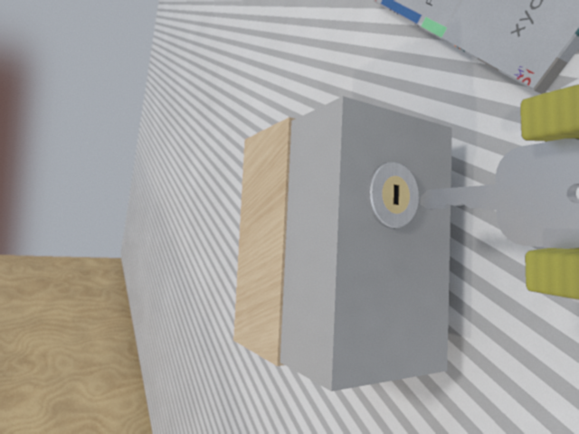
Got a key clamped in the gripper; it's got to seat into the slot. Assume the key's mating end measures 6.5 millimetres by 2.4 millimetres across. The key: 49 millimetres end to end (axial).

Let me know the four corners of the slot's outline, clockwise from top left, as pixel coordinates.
(393, 184), (399, 185), (398, 205), (392, 204)

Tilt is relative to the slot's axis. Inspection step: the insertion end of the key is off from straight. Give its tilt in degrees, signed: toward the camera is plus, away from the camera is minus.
-4.8°

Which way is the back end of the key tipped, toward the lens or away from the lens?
Toward the lens

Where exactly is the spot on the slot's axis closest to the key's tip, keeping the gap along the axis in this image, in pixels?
(421, 191)

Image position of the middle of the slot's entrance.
(396, 194)

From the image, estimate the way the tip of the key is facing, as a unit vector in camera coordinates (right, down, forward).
[-0.44, -0.01, 0.90]

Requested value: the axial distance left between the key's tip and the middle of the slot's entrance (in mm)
10.3 mm

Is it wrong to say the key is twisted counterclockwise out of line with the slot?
No

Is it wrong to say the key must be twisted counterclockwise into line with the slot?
Yes

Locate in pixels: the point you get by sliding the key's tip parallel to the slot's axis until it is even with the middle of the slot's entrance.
(398, 203)

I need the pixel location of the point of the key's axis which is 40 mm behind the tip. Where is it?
(559, 194)

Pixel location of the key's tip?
(423, 200)

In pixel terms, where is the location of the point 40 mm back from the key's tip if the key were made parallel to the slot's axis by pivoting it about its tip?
(567, 187)

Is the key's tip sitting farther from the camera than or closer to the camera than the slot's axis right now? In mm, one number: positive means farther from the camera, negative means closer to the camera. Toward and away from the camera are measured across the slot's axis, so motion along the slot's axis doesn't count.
0.5
